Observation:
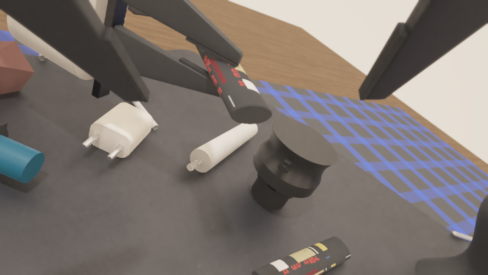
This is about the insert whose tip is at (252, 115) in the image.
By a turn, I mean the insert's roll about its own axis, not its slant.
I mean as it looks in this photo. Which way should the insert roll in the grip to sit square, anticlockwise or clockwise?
clockwise

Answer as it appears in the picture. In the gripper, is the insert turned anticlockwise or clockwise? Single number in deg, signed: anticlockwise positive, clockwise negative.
8

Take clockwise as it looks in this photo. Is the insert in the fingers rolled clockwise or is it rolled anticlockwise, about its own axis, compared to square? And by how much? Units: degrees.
8° anticlockwise
